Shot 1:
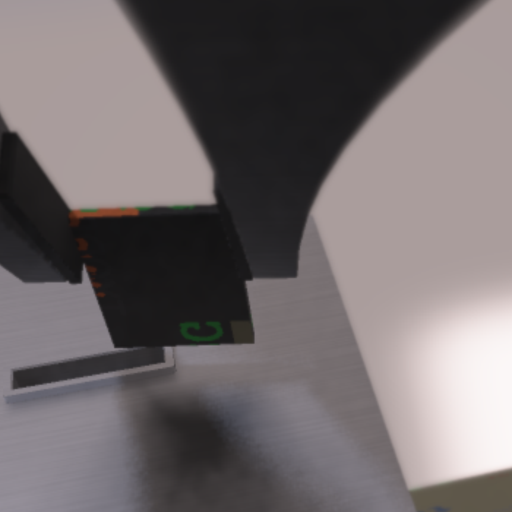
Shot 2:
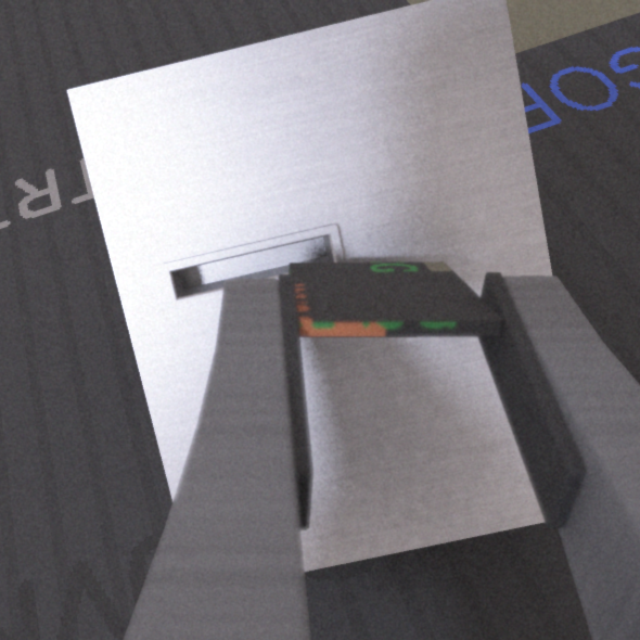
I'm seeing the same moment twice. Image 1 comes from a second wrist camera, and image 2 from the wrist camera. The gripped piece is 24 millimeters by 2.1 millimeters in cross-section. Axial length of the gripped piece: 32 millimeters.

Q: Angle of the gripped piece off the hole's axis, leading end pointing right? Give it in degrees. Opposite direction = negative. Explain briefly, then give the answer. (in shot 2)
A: Leading end at (365, 268)
30 mm back along its center line: (396, 324)
If it were straight, that would be at (402, 293)
The difference has a component of 4.2 px left
At about 8.36 px/mm, that's 4.2 / 8.36 = 0.5 mm
Its rear end leans asin(0.5 / 30) = 1° that way, so its leading end points right
Answer: +1
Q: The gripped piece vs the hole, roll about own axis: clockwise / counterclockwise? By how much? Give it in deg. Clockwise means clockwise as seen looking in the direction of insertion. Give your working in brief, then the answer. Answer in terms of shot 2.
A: Across its leading end, its midline runs from (288, 269) to (443, 268)
Matched to the hole, that would run from (290, 285) to (442, 251)
So it's rolled about 12° clockwise
Answer: 12 degrees clockwise
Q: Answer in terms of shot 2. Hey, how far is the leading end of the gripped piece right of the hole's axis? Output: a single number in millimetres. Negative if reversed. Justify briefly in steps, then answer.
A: Leading end at (365, 268), hole at (252, 267)
Gap along the axis ≈ 5.3 mm
Pushed straight in, it lands at (361, 265)
Its miss has a component of 108.6 px right
Scale that way ≈ 6.17 px/mm
Offset = 108.6 / 6.17 = 17.6 mm
Answer: +17.6
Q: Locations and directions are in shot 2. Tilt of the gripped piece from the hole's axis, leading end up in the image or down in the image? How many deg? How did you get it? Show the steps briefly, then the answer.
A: Leading end at (365, 268)
30 mm back along its center line: (396, 324)
If it were straight, that would be at (402, 293)
The difference has a component of 31.0 px down in the image
At about 8.23 px/mm, that's 31.0 / 8.23 = 3.8 mm
Its rear end leans asin(3.8 / 30) = 7° that way, so its leading end points up in the image
Answer: 7 degrees up
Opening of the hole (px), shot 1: (88, 365)
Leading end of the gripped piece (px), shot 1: (184, 341)
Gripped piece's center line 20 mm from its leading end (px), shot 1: (164, 264)
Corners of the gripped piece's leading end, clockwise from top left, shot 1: (116, 339), (254, 334), (254, 344), (114, 349)
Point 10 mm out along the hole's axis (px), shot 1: (77, 325)
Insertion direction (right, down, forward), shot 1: [0.03, 0.73, 0.69]
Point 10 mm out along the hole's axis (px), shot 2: (253, 274)
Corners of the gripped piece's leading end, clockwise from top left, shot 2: (288, 262), (444, 261), (443, 274), (288, 275)
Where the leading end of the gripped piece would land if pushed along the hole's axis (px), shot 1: (188, 362)
